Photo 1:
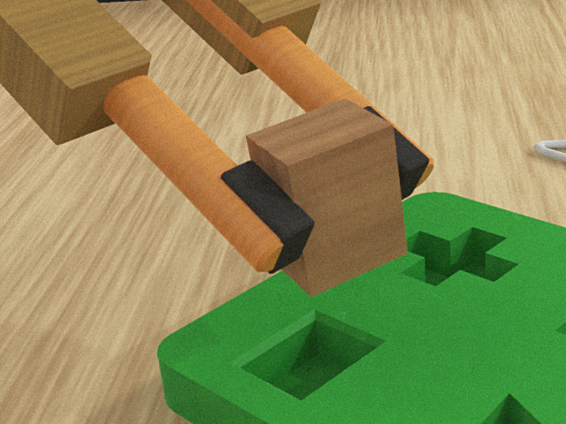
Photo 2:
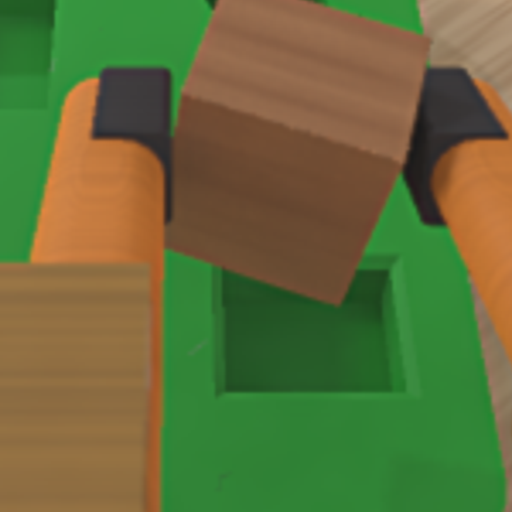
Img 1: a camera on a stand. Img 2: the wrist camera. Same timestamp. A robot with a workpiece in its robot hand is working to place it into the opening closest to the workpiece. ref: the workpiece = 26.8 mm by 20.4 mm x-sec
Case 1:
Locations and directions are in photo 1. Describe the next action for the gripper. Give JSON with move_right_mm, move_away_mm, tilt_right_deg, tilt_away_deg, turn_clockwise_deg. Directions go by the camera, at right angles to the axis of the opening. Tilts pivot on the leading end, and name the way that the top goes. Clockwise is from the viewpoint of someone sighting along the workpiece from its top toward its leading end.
{"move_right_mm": -9.2, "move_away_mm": -3.3, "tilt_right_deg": 4, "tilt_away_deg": 4, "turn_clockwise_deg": -17}
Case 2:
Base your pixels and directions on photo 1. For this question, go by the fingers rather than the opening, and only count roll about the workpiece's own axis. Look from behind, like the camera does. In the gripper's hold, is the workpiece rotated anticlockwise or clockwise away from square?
It's rotated clockwise by 17 degrees.
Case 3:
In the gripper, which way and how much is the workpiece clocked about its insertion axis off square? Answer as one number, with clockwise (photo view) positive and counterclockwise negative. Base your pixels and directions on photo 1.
17°
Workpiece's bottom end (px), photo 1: [338, 256]
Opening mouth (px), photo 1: [308, 351]
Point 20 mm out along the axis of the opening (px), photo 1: [301, 283]
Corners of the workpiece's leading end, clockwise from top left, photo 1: [270, 260], [362, 220], [407, 253], [311, 297]
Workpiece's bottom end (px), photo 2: [263, 217]
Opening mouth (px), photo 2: [311, 323]
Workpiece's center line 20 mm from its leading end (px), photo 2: [289, 134]
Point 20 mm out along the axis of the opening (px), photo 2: [324, 258]
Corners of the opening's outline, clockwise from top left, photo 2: [221, 263], [391, 263], [408, 387], [225, 387]
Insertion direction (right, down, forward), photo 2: [0.00, 0.64, 0.77]
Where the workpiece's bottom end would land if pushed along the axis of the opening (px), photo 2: [254, 299]
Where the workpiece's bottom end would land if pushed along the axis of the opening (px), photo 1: [344, 341]
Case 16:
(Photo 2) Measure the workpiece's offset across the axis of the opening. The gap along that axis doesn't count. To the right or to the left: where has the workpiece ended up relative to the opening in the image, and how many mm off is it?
To the left, 9.5 mm
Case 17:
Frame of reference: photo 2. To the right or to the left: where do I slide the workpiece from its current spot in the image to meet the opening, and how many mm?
To the right, 9.5 mm
